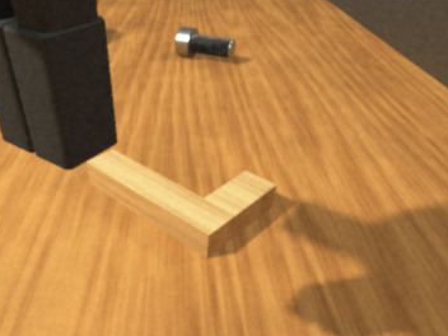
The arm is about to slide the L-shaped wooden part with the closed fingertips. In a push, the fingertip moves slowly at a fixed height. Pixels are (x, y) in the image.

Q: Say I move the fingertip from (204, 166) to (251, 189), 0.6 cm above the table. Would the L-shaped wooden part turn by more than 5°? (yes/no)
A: yes
